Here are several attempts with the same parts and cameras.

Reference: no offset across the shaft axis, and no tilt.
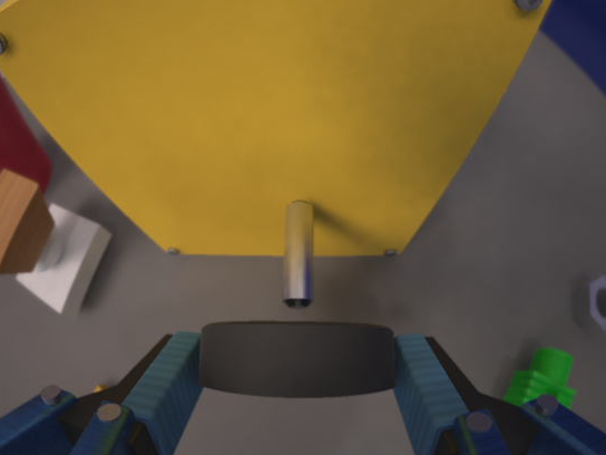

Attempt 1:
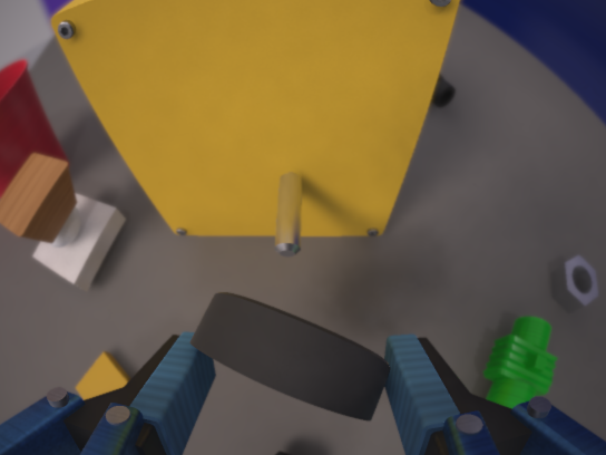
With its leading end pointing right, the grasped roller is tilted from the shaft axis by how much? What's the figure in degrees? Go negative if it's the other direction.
22

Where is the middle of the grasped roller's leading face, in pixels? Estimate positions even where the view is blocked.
(301, 335)

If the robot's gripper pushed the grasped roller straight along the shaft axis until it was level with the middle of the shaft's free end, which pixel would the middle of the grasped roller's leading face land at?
(302, 242)

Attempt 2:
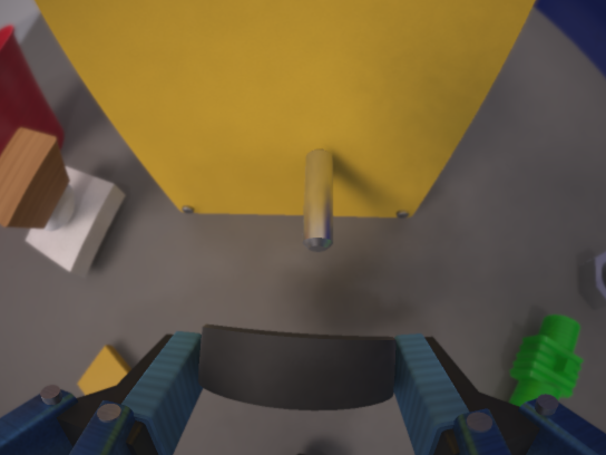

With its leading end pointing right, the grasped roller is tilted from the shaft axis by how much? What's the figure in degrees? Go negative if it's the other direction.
2

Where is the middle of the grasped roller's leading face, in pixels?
(299, 333)

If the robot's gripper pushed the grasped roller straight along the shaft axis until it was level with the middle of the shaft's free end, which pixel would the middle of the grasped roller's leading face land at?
(302, 251)

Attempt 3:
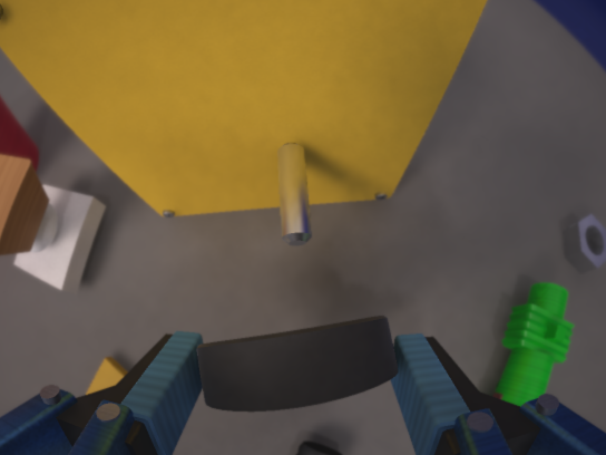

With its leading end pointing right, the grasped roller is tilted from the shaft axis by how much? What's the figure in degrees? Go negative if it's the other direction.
-5

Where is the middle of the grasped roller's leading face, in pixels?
(292, 333)

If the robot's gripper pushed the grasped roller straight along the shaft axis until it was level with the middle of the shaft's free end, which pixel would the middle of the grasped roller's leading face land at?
(285, 244)

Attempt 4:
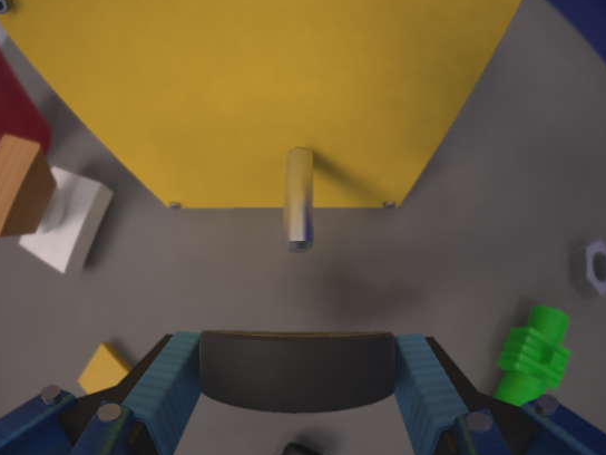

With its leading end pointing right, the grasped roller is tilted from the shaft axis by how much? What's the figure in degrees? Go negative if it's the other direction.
0

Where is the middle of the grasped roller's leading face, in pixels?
(297, 333)

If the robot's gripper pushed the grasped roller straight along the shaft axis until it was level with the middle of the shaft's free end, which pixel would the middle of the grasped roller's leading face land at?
(298, 250)

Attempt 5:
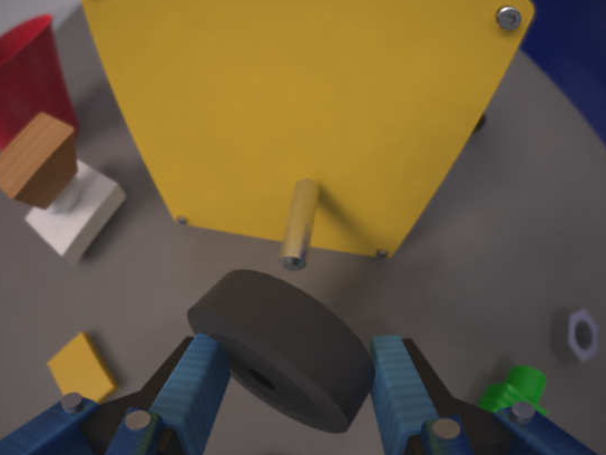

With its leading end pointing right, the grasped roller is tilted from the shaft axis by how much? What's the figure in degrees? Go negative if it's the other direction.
26

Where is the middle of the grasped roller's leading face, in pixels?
(293, 338)

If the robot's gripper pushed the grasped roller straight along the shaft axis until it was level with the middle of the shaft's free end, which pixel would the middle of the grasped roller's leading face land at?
(304, 269)

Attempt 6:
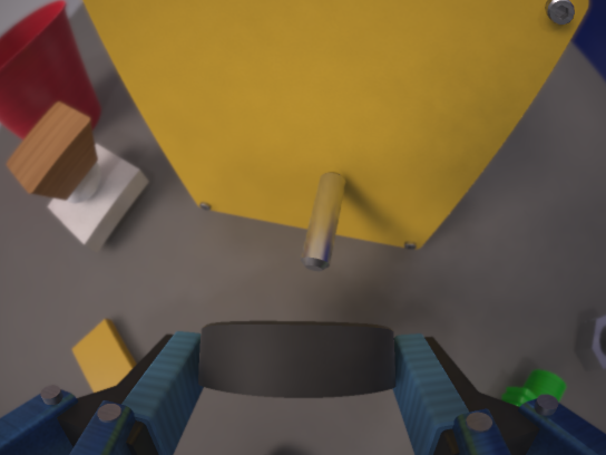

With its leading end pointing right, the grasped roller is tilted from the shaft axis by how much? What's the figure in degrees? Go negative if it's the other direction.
-12

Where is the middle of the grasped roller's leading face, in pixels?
(297, 333)

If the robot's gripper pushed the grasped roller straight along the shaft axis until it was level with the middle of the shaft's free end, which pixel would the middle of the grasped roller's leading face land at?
(312, 266)
